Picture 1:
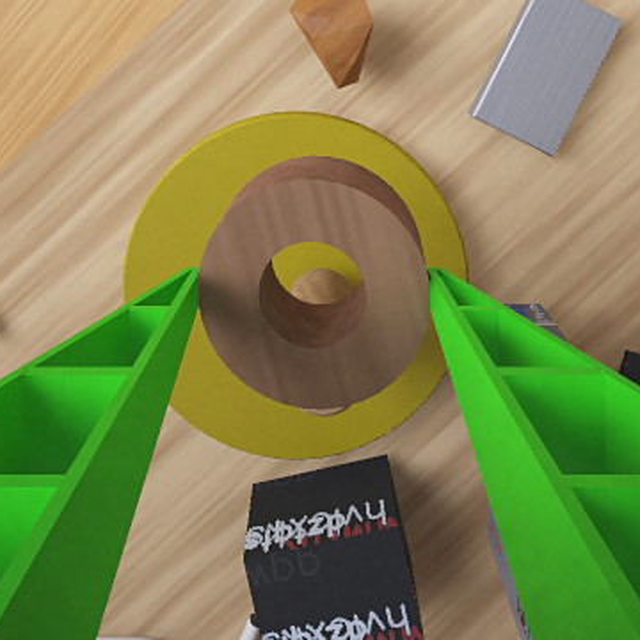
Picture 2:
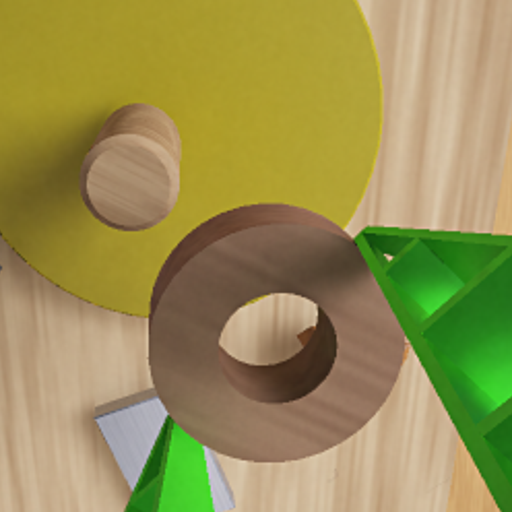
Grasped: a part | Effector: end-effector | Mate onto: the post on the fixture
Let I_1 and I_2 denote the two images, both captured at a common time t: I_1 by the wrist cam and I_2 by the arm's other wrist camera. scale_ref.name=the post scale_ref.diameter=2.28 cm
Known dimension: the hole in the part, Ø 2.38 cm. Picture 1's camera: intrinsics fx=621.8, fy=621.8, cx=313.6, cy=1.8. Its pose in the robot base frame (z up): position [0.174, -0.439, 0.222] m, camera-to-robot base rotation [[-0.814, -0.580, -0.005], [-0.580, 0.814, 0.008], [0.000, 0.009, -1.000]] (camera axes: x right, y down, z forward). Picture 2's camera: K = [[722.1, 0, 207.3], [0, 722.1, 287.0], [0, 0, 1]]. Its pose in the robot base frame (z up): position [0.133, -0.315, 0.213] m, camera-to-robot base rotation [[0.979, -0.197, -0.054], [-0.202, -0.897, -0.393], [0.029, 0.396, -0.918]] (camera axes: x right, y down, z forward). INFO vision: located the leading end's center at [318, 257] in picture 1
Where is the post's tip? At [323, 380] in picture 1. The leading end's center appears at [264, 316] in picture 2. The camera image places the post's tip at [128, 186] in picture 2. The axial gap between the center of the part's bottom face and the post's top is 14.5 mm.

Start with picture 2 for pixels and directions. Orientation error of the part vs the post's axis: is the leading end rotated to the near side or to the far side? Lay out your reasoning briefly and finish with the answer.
If it were straight, the part would be seen about 26° from end-on
It's seen about 22° from end-on
Its rear end leans 26 - 22 = 4° to the near side, so its leading end points to the far side
=> Far side

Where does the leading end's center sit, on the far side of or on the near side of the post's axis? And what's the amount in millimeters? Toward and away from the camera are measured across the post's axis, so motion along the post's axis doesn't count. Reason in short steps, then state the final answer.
Picture 2: leading end at [264, 316], post at [128, 186]
Picture 1: leading end at [318, 257], post at [323, 380]
Let g be the gap along the axis, d the offset away from picture 2's camera, and s the offset to the right in picture 2
s ≈ 29.2 mm
In picture 2 it looks 19.4 mm out along the axis: 0.28 g + 0.91 d - 0.31 s = 19.4
In picture 1 it looks -26.1 mm out along the axis: 0.53 g - 0.58 d - 0.62 s = -26.1
Solving: g = 14.3 mm, d = 26.9 mm
=> Far side, 26.9 mm

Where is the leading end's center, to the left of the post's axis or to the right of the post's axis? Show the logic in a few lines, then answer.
Leading end at [264, 316], post at [128, 186]
Gap along the axis ≈ 14.5 mm
Pushed straight on, it lands at [258, 290]
Its miss has a component of 125.4 px right
Scale that way ≈ 4.3 px/mm
Offset = 125.4 / 4.3 = 29.2 mm
=> Right

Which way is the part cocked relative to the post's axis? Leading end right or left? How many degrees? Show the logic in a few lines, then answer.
Leading end at [264, 316]
10 mm back along its center line: [271, 333]
If it were straight, that would be at [269, 337]
The difference has a component of 2.0 px right
At about 4.78 px/mm, that's 2.0 / 4.78 = 0.4 mm
Its rear end leans asin(0.4 / 10) = 2° that way, so its leading end points left
=> Left, 2°
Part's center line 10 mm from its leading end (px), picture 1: [315, 276]
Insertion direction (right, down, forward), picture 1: [0.00, -0.01, 1.00]
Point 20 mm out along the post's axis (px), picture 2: [121, 213]
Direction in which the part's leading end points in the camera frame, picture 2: [-0.07, -0.32, 0.95]
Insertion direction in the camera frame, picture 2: [-0.03, -0.40, 0.92]
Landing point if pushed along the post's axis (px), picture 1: [318, 235]
